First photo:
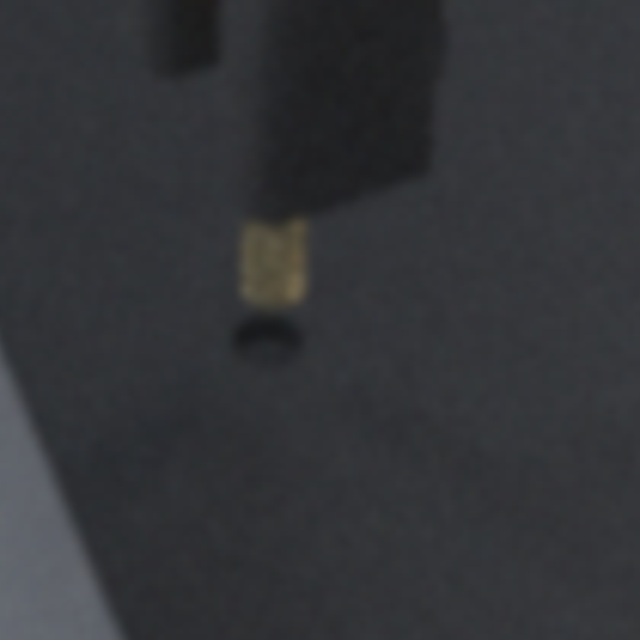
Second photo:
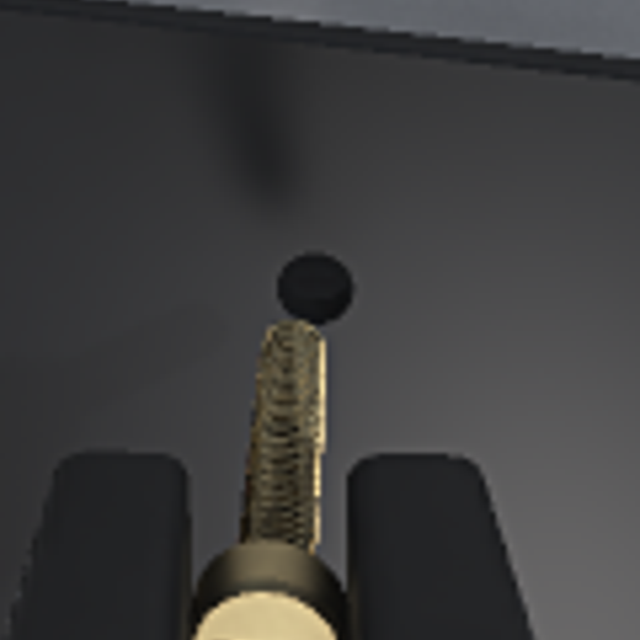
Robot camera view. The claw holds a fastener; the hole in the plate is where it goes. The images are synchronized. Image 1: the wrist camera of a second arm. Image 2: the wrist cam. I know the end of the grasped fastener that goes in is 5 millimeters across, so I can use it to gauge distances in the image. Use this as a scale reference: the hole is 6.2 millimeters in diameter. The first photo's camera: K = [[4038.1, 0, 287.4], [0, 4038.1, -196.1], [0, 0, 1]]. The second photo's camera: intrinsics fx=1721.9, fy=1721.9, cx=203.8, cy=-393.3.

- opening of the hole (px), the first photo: [267, 341]
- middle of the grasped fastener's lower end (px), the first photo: [272, 287]
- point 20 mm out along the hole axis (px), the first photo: [273, 185]
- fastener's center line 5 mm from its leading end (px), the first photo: [274, 249]
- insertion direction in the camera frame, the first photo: [-0.03, 0.73, 0.68]
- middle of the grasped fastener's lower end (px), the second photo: [293, 347]
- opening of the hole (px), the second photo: [315, 289]
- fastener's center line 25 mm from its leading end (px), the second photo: [273, 581]
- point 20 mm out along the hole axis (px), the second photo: [315, 445]
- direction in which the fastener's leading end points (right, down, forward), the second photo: [0.10, -0.15, 0.98]
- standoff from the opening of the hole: 9.2 mm
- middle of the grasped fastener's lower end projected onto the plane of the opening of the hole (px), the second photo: [295, 281]
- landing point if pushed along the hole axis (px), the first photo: [269, 357]

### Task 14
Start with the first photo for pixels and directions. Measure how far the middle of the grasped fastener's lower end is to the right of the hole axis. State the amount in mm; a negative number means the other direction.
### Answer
0.2

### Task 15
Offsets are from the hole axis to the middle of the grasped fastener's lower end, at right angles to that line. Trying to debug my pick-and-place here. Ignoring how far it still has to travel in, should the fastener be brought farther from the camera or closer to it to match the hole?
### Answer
Farther

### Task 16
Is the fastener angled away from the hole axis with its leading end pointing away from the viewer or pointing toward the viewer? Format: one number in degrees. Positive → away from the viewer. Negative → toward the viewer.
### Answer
2
